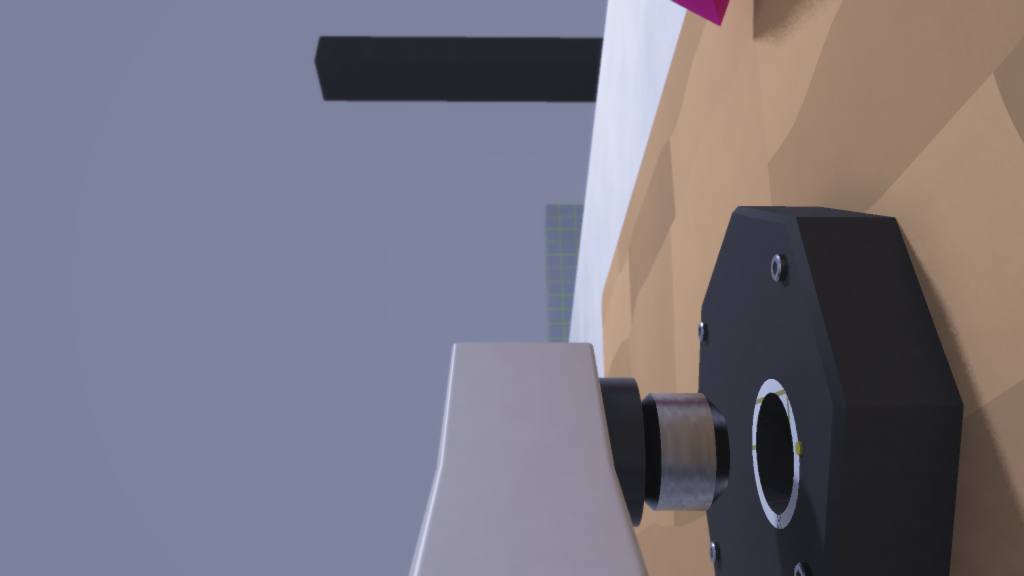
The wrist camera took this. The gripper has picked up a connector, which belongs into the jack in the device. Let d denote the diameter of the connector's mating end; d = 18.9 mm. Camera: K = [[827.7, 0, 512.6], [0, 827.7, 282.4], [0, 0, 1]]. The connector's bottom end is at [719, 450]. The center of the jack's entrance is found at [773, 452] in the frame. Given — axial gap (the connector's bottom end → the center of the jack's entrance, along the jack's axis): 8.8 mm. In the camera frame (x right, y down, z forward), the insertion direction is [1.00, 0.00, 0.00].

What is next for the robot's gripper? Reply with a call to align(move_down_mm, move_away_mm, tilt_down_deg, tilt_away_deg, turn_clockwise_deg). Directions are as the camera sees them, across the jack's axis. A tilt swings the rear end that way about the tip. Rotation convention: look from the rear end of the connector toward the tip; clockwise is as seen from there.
align(0.2, -0.2, 0, 0, 0)
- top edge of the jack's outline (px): [770, 392]
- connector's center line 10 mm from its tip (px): [658, 450]
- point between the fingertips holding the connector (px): [522, 442]
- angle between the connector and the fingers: 90 degrees
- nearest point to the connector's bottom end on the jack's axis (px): [719, 452]
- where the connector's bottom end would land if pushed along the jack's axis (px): [773, 451]
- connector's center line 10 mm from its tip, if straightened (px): [658, 450]
